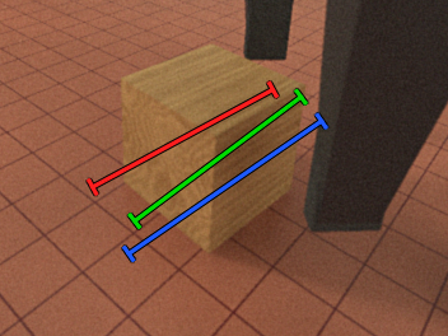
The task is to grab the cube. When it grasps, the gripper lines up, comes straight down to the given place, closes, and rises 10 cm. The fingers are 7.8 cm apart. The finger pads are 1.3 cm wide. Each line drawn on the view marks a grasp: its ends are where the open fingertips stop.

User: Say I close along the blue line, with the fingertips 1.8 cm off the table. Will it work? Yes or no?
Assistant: Yes
